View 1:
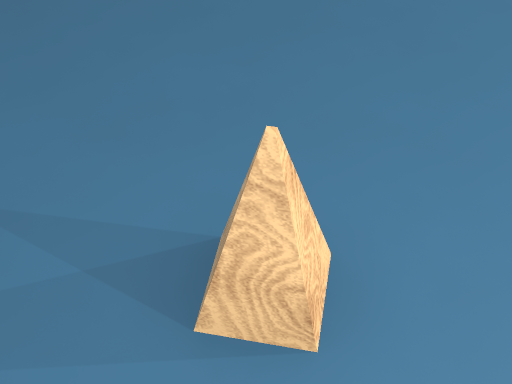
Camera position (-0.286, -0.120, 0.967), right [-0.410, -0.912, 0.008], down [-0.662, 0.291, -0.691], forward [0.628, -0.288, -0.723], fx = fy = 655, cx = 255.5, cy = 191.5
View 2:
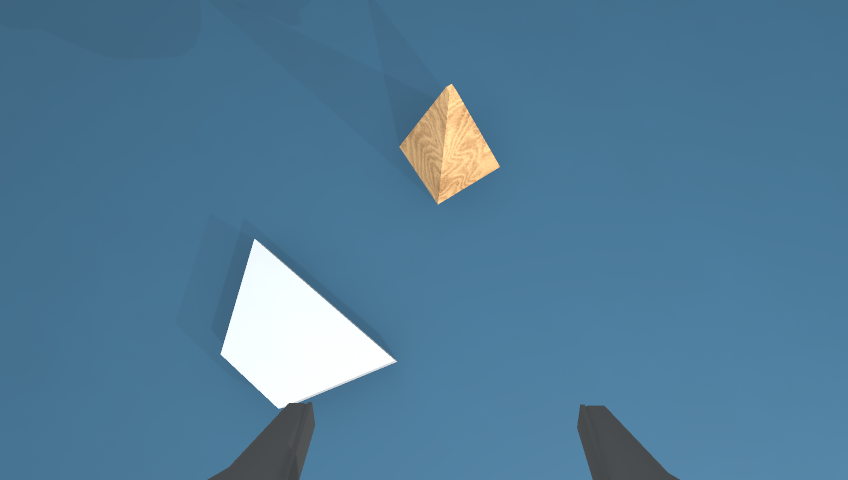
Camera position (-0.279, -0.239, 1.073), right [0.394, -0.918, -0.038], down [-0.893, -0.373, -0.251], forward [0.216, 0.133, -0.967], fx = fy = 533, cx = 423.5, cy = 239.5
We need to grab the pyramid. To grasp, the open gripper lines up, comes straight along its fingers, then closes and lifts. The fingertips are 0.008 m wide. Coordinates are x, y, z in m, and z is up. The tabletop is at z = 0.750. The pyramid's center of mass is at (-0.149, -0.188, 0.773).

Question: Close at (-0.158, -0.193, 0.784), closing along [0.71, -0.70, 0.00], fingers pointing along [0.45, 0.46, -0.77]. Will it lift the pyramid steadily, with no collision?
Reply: Yes
